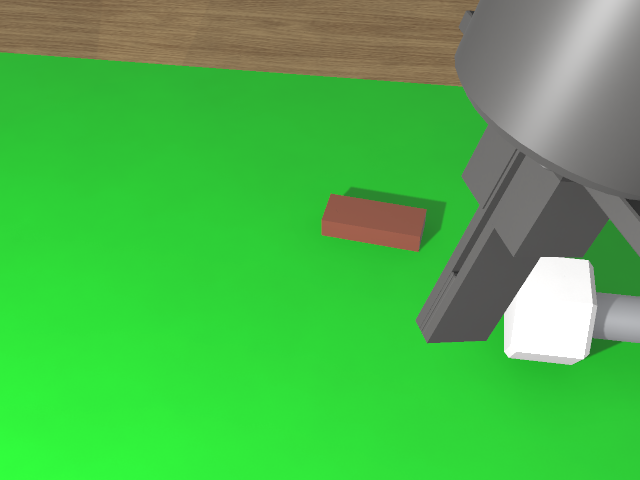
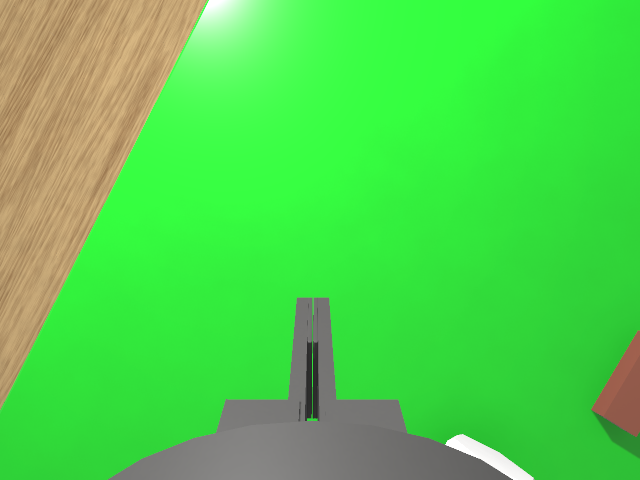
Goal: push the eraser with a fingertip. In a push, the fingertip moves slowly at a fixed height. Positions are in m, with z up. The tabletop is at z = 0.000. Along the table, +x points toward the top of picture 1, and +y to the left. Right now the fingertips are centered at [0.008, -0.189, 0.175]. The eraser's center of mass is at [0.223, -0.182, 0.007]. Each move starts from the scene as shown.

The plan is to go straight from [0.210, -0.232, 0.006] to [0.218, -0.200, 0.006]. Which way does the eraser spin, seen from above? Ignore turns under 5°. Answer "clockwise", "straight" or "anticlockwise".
straight

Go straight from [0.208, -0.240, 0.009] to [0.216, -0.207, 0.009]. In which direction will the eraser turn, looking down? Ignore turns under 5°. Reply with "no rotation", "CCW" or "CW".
no rotation

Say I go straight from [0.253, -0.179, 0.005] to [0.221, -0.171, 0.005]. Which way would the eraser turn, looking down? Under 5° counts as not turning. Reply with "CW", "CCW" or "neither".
CCW

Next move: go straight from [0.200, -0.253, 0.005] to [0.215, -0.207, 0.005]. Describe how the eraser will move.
It slides along with almost no turn.

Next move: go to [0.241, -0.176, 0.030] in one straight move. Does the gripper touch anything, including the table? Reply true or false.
false

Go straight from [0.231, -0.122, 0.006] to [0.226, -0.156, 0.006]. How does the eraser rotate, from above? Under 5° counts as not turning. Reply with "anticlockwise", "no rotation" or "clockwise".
no rotation

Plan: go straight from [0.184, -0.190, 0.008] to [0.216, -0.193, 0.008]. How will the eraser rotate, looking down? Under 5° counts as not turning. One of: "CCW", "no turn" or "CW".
CCW

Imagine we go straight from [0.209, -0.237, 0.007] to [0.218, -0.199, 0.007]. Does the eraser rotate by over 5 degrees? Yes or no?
No

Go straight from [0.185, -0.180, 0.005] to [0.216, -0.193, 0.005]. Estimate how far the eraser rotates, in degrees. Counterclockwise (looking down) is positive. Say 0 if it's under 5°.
28

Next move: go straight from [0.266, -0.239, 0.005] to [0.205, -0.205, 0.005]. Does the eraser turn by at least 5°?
Yes.

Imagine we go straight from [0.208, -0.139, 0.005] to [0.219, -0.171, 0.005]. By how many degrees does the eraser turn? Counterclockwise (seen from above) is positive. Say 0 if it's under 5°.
-23

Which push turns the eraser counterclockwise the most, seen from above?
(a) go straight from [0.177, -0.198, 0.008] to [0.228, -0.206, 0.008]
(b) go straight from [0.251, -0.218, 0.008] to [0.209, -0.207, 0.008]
(a)

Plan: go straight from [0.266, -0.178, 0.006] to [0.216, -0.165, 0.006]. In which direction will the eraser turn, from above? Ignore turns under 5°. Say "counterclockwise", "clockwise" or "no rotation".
counterclockwise
